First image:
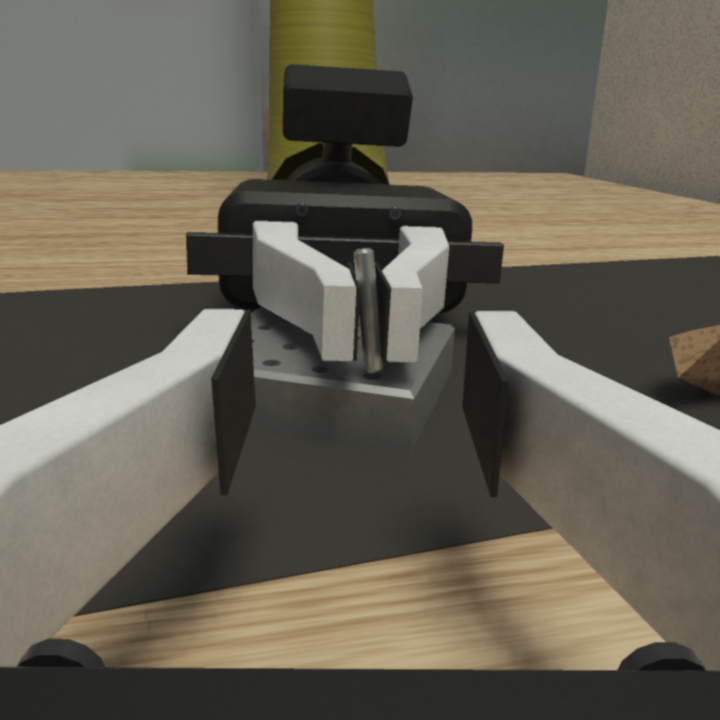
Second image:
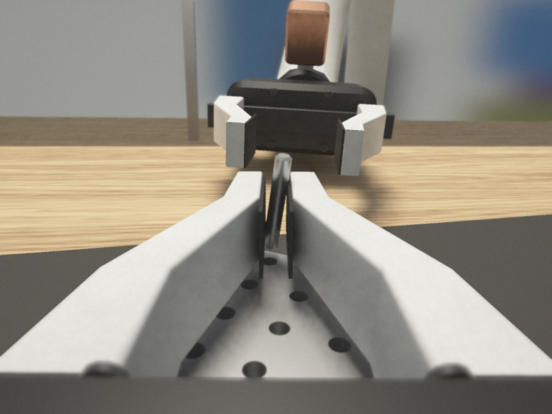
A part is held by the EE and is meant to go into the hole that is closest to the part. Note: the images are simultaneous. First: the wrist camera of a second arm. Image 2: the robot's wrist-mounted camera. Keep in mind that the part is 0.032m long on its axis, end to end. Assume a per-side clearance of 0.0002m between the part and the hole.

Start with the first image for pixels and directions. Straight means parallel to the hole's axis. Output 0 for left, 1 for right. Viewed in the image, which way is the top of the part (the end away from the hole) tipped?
0
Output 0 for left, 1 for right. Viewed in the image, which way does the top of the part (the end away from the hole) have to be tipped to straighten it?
1
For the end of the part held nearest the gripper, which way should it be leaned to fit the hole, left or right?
right
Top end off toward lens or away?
away
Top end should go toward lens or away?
toward
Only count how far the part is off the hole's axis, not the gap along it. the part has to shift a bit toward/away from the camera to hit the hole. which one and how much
away, 4.1 mm
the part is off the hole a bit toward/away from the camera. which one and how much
toward, 4.1 mm
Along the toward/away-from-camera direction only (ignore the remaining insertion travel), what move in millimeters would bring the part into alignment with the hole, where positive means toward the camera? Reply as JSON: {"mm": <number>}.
{"mm": -4.1}
